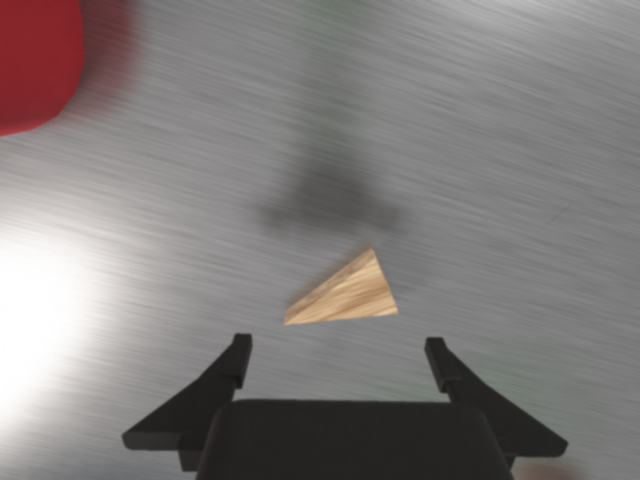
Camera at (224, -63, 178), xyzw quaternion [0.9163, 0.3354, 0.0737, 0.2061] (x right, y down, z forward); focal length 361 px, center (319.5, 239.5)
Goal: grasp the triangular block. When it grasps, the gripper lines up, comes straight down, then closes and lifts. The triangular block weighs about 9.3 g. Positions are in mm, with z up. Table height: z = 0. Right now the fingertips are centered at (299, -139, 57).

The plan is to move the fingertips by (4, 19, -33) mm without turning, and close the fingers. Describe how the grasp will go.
The fingers miss it, and close on air.
